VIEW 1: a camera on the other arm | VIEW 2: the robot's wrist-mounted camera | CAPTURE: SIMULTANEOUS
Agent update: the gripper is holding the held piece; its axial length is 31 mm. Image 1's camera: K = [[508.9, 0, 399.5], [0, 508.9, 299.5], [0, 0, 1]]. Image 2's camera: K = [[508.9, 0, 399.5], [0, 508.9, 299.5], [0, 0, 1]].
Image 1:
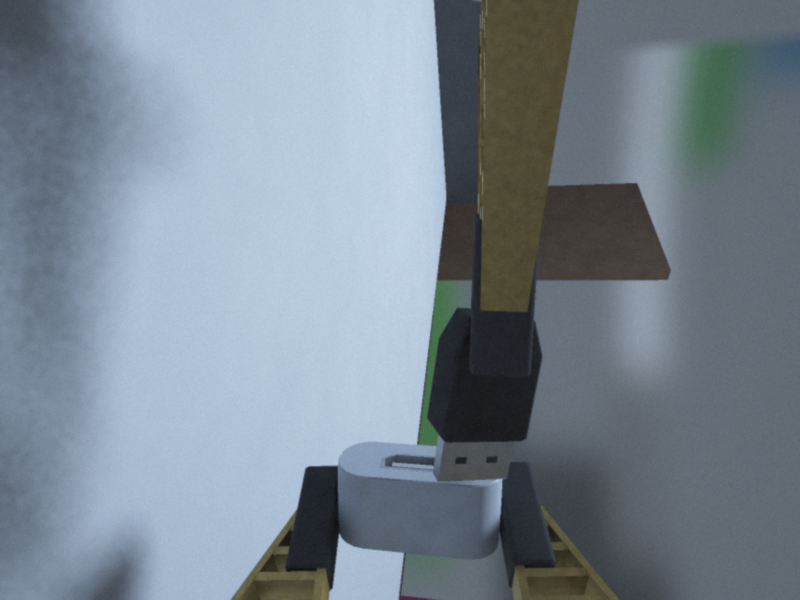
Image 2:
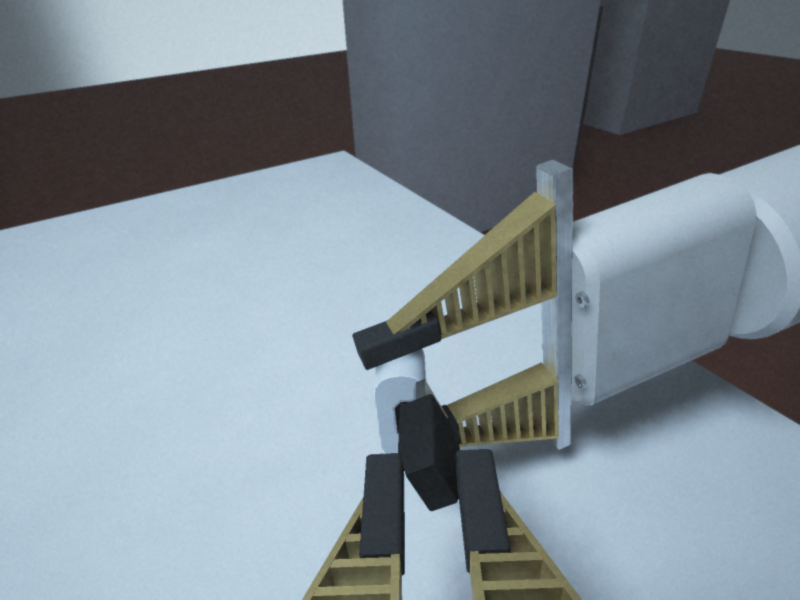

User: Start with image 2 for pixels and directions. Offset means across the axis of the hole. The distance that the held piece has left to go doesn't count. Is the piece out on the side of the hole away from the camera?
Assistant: No
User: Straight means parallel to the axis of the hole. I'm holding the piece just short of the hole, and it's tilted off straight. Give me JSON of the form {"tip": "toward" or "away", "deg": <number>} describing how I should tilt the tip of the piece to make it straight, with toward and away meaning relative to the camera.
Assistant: {"tip": "toward", "deg": 7}
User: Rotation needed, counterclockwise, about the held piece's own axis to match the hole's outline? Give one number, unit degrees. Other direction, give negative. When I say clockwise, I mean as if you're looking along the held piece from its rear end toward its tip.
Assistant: -24
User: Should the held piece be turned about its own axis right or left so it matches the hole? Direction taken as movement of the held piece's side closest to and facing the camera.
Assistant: Right
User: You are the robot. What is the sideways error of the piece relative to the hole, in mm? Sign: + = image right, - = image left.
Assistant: +7.0 mm
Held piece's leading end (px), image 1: (468, 474)
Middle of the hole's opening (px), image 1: (419, 462)
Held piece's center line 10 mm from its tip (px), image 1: (476, 425)
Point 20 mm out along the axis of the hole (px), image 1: (421, 370)
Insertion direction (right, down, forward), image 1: [-0.01, 0.98, 0.21]
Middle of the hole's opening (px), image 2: (404, 420)
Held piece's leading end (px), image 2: (428, 400)
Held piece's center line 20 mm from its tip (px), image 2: (430, 452)
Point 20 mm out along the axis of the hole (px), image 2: (405, 478)
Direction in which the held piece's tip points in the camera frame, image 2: [0.03, -0.44, 0.90]
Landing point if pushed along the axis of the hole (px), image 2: (428, 393)
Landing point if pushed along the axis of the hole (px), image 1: (467, 486)
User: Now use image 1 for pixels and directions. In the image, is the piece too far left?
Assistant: No
